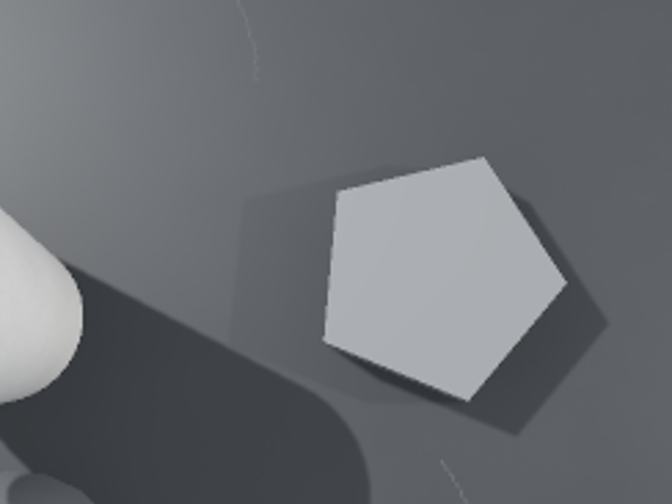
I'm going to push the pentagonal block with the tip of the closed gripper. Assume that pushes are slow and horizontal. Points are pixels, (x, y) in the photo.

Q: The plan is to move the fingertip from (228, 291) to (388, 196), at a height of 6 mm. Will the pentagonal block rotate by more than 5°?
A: Yes.
